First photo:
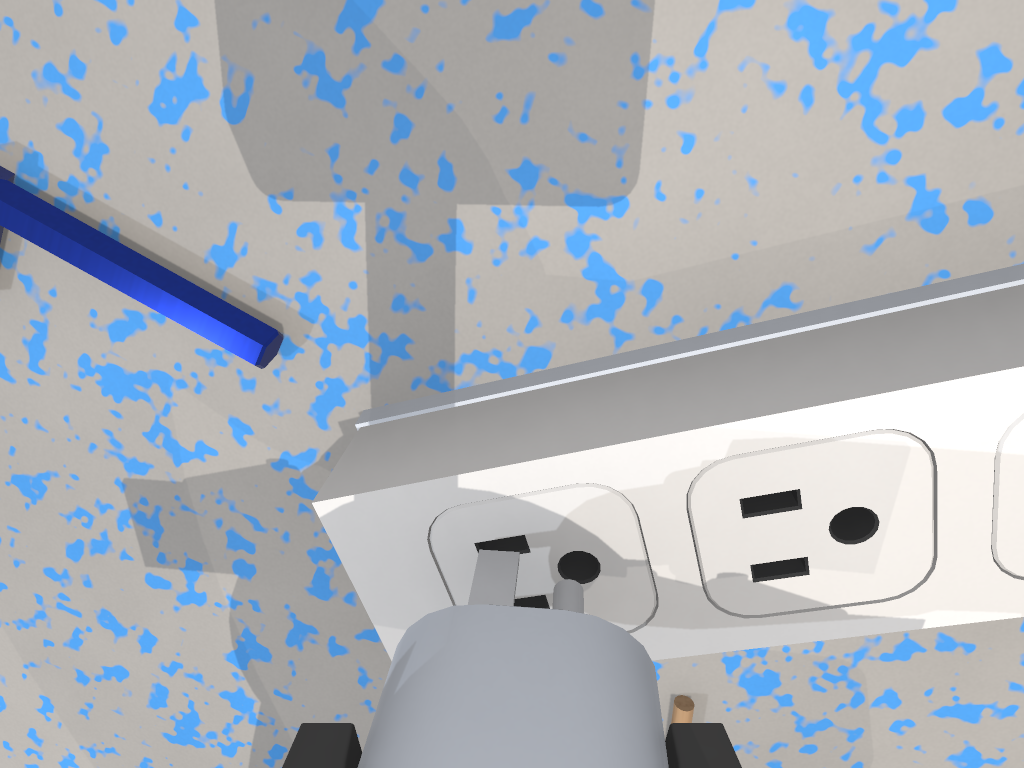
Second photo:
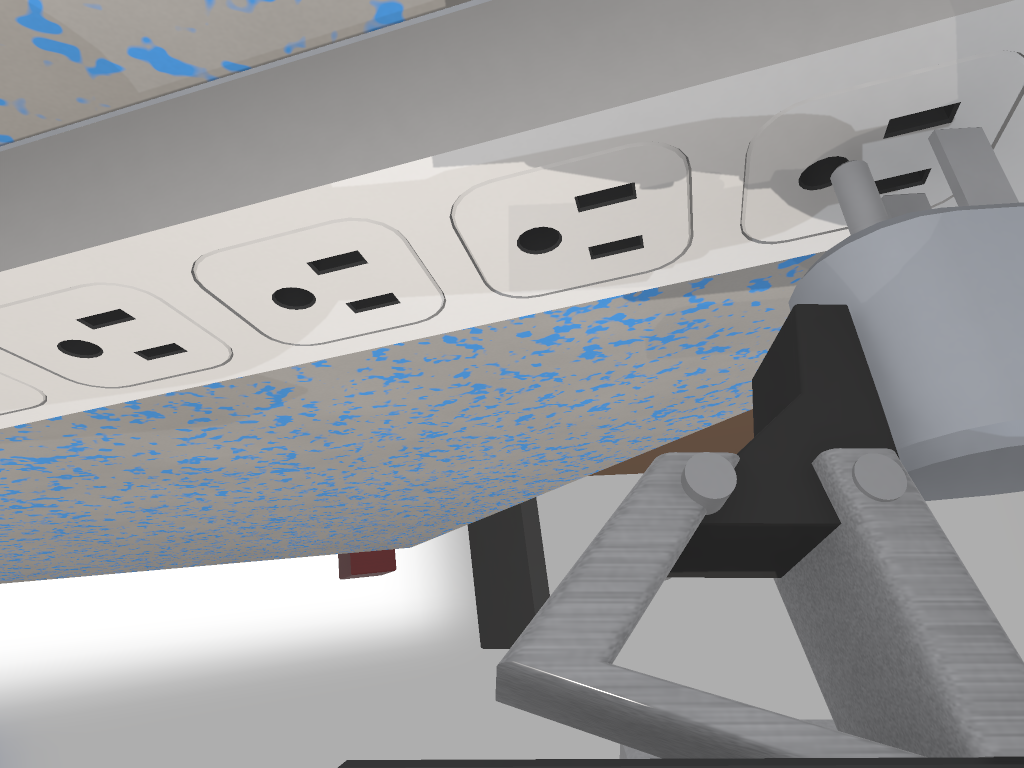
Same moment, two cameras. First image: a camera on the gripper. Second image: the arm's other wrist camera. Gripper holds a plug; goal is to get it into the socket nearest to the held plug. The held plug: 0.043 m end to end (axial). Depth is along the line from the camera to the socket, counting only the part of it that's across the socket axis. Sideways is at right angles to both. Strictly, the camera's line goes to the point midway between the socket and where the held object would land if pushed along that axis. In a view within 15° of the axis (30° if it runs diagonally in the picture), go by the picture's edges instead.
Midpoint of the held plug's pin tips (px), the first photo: [531, 585]
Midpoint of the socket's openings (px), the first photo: [543, 573]
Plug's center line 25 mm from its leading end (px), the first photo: [518, 732]
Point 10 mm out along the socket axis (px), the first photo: [540, 621]
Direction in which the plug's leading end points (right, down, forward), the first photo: [0.09, -0.43, 0.90]
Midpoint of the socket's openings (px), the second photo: [868, 163]
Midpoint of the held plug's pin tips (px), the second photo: [889, 167]
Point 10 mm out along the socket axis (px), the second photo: [891, 221]
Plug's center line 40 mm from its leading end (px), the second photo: [1002, 443]
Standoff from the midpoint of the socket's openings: 1.9 mm
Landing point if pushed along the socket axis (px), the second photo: [885, 156]
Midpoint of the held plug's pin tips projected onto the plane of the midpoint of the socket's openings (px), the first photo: [532, 577]
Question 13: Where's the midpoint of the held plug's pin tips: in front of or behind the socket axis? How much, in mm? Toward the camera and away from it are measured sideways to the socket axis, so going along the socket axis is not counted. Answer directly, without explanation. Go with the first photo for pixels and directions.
Behind, 1.2 mm
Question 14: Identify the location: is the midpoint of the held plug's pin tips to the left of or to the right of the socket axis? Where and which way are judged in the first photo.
Left
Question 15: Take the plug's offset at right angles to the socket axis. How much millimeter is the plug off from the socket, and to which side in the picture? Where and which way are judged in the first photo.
1.7 mm to the left
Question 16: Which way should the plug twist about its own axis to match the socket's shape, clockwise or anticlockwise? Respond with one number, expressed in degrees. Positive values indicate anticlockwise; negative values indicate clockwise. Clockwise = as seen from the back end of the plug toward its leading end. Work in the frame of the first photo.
16
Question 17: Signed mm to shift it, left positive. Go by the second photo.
2.1 mm
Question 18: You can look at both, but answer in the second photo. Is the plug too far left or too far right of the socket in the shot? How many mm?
Right, 2.1 mm
